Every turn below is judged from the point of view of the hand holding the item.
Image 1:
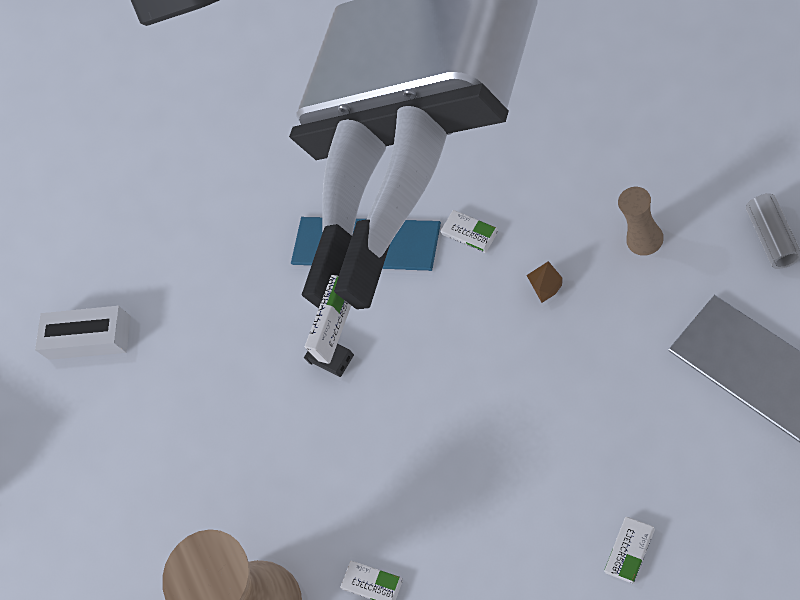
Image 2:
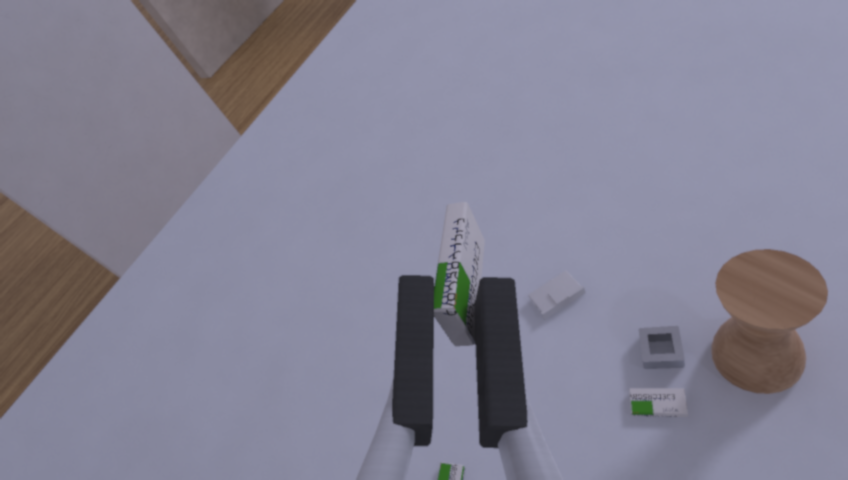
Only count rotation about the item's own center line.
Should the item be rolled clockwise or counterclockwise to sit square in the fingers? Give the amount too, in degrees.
clockwise, 23°
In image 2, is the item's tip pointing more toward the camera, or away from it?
away
